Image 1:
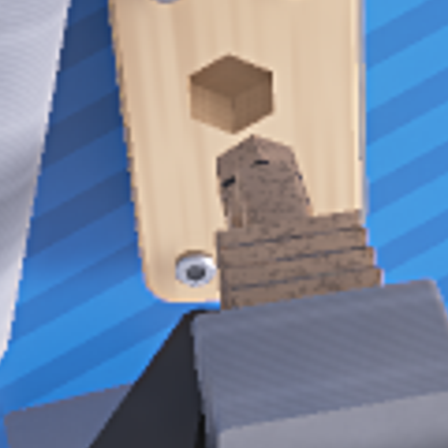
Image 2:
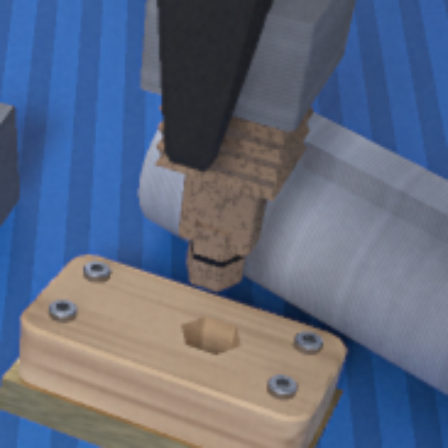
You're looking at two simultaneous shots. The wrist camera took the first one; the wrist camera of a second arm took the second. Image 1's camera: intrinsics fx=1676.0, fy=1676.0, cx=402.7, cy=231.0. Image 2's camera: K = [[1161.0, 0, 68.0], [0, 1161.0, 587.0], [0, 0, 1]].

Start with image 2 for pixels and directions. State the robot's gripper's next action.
Tilt the held insert's back end 7° farther from the camera, pivoting on its tip. Move the held insert 1 mm right and 1 mm farther from the camera. Then slide it straight in.
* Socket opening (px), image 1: (231, 95)
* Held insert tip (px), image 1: (254, 168)
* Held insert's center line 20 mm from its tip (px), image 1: (295, 307)
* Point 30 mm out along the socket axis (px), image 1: (244, 295)
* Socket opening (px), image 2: (211, 335)
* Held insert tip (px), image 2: (213, 273)
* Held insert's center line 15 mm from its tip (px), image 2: (227, 179)
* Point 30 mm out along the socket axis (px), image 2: (250, 139)
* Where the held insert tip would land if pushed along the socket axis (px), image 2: (200, 339)
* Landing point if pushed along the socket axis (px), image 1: (249, 102)
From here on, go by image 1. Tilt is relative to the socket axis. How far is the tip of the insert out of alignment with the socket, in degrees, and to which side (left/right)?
7 degrees, left
